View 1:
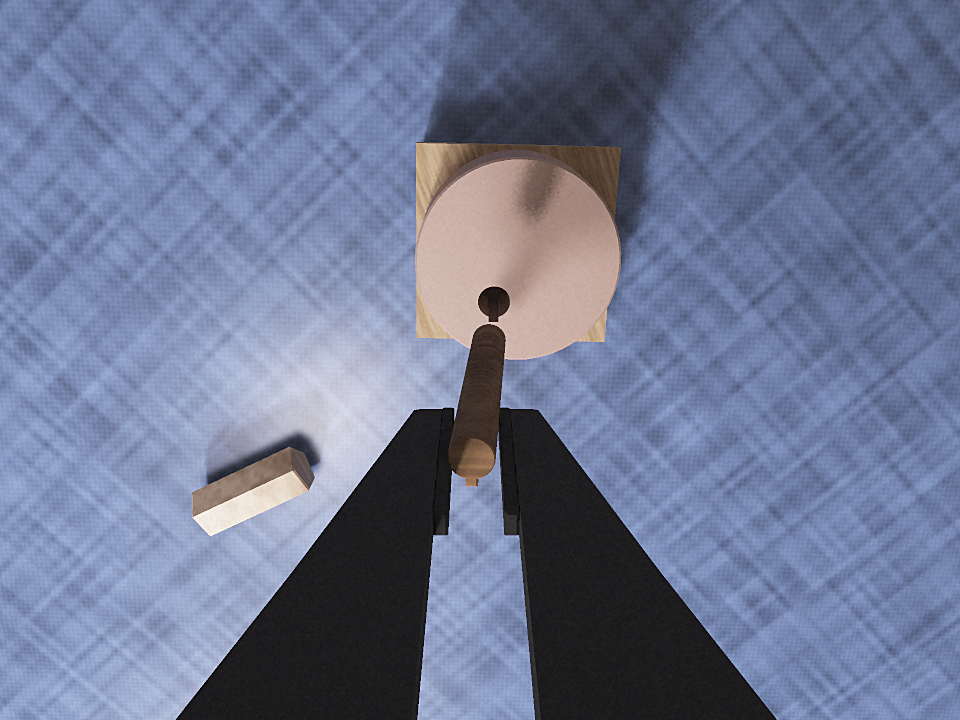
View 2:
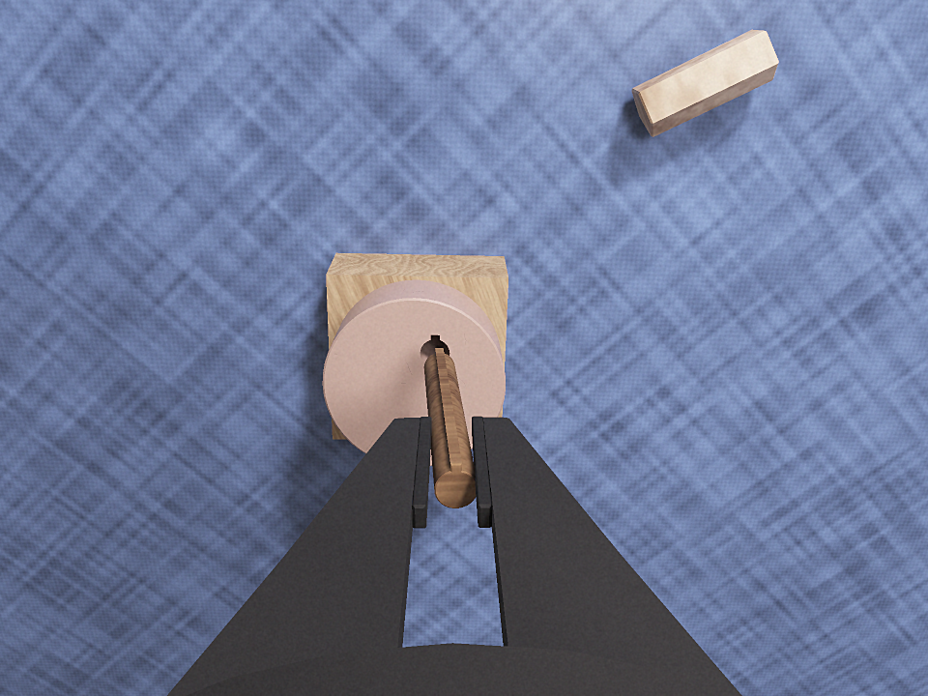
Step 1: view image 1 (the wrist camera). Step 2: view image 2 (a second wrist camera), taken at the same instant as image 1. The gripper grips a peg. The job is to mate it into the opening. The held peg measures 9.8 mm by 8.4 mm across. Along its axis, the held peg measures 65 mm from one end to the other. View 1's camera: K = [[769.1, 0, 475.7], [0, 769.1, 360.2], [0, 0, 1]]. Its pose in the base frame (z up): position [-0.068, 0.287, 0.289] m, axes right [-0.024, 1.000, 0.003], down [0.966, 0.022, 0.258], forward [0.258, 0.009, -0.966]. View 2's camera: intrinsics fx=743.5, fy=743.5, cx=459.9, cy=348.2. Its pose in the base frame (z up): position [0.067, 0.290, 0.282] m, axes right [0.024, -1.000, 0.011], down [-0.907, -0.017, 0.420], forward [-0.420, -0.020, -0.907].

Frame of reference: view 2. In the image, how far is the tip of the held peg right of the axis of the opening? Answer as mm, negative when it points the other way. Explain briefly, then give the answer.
Tip at [439, 366], opening at [434, 353]
Gap along the axis ≈ 21.3 mm
Pushed straight in, it lands at [440, 341]
Its miss has a component of 4.9 px right
Scale that way ≈ 3.33 px/mm
Offset = 4.9 / 3.33 = 1.5 mm
=> 1.5
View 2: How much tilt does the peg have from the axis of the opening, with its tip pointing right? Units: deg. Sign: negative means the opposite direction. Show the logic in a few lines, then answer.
Tip at [439, 366]
50 mm back along its center line: [451, 452]
If it were straight, that would be at [436, 453]
The difference has a component of 15.2 px right
At about 4.77 px/mm, that's 15.2 / 4.77 = 3.2 mm
Its tail end leans asin(3.2 / 50) = 4° that way, so its tip points left
=> -4
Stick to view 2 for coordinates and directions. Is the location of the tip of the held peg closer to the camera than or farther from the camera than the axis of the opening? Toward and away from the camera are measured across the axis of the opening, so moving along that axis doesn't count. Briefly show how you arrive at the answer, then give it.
View 2: tip at [439, 366], opening at [434, 353]
View 1: tip at [489, 339], opening at [494, 302]
Let g be the gap along the axis, d the offset away from view 2's camera, and s the offset to the right in view 2
s ≈ 1.5 mm
In view 2 it looks 3.6 mm out along the axis: 0.34 g + 0.94 d - 0.01 s = 3.6
In view 1 it looks 9.3 mm out along the axis: 0.27 g - 0.95 d - 0.14 s = 9.3
Solving: g = 21.5 mm, d = -3.9 mm
=> closer
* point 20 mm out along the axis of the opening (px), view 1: [495, 323]
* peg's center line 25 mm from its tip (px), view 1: [483, 375]
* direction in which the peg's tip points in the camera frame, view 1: [0.06, -0.34, 0.94]
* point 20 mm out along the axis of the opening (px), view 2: [433, 378]
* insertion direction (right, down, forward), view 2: [-0.01, -0.34, 0.94]
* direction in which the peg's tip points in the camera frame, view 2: [-0.08, -0.34, 0.94]
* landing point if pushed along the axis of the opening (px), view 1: [487, 315]
